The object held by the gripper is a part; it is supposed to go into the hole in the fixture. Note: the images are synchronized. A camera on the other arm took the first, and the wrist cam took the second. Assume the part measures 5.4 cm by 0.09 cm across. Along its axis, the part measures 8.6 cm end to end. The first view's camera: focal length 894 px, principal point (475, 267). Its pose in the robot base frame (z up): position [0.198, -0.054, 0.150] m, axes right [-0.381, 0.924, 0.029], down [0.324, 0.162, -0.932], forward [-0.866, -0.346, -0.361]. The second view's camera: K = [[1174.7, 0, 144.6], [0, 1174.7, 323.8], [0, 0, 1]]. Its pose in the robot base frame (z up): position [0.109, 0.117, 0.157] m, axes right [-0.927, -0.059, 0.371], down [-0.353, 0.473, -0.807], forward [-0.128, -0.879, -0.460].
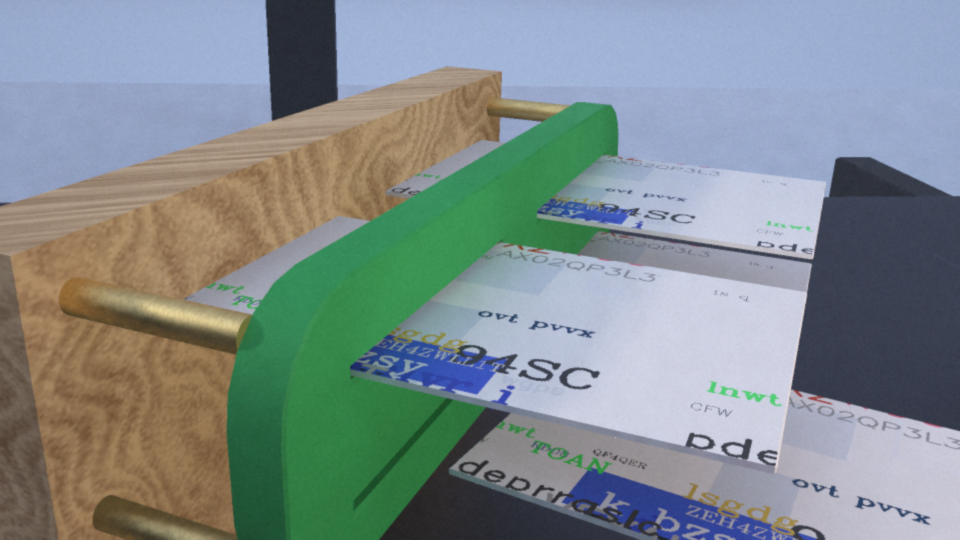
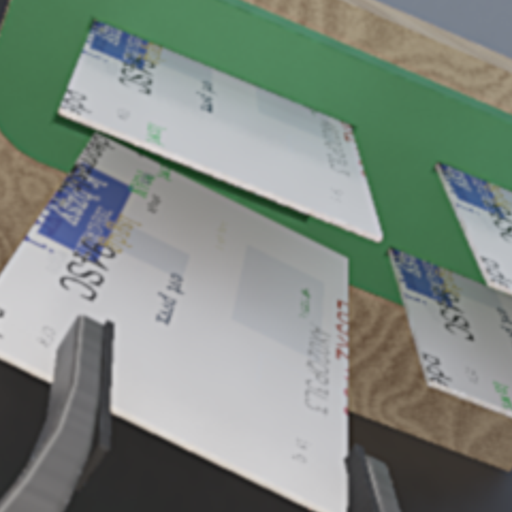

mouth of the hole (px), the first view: (440, 413)
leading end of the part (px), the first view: (531, 396)
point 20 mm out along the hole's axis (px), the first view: (558, 441)
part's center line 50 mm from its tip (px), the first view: (857, 490)
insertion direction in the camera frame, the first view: [-0.92, -0.16, 0.35]
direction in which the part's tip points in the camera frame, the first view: [-0.88, -0.20, 0.43]
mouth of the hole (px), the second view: (183, 170)
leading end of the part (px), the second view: (221, 197)
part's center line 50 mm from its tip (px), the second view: (189, 309)
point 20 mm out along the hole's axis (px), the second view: (179, 208)
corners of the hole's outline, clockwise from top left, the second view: (58, 115), (308, 215), (304, 223), (54, 124)
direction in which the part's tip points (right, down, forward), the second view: [0.16, -0.44, 0.89]
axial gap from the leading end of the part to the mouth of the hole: 13 mm
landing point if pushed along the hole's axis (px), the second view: (221, 173)
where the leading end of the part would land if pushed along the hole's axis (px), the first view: (459, 380)
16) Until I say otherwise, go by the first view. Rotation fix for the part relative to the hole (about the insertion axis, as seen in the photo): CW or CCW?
CCW
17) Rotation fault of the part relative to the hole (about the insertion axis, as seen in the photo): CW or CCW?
CW
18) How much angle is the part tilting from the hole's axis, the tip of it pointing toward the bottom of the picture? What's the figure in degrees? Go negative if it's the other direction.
-3.3
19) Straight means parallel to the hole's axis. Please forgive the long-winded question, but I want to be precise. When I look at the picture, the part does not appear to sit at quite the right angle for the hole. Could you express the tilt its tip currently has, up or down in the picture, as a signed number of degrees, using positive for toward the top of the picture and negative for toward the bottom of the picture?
+3.3°
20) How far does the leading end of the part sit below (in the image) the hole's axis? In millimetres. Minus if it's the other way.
-6
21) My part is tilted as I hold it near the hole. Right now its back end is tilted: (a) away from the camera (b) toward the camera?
b
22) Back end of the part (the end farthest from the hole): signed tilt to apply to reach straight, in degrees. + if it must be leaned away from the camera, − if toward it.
5.0°
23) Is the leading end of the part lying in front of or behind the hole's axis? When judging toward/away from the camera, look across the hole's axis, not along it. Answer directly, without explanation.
behind
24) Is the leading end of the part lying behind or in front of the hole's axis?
behind
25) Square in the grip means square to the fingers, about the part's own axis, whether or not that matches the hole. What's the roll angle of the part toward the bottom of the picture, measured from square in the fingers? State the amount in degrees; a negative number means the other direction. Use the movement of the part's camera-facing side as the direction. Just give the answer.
5.6
